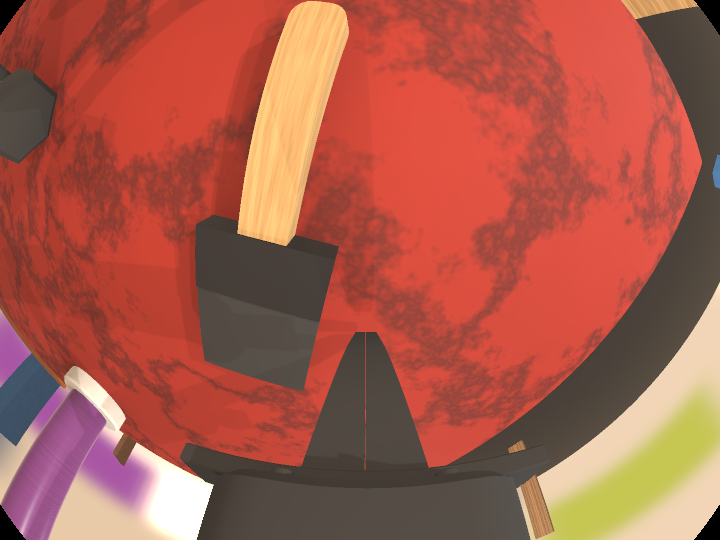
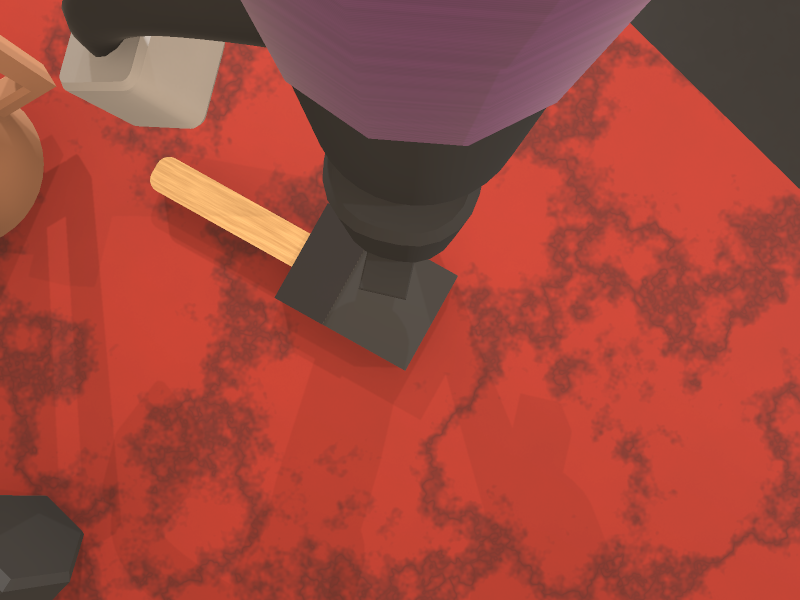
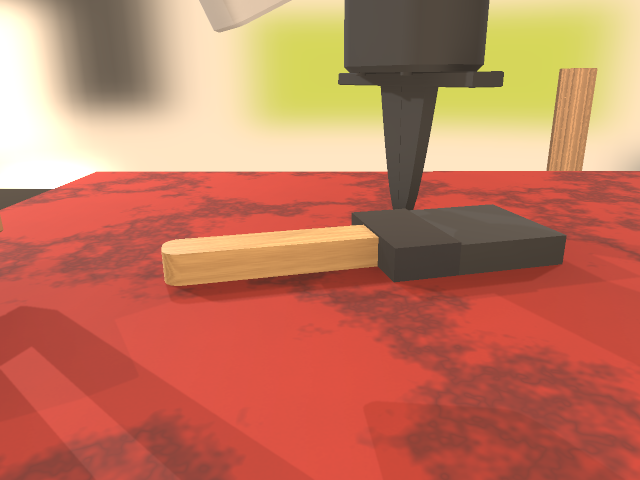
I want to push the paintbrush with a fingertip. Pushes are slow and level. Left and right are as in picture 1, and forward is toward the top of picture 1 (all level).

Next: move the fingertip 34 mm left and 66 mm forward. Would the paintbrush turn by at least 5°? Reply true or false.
true
